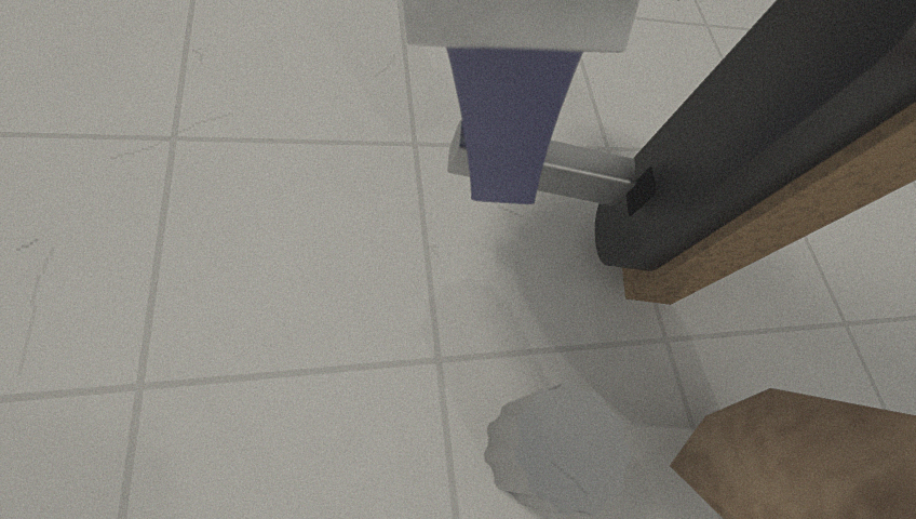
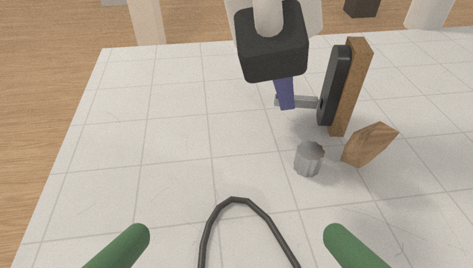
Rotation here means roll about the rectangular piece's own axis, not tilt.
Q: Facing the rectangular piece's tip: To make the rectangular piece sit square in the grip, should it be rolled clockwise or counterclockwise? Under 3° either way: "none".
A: clockwise
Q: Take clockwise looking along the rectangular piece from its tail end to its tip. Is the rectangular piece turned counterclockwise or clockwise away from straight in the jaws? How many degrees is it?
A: clockwise, 11.2°
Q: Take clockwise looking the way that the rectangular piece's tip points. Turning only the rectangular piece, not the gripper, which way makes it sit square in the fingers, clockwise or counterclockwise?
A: counterclockwise
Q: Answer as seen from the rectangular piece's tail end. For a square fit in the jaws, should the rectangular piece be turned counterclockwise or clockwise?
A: counterclockwise
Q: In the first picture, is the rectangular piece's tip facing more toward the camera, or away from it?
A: away
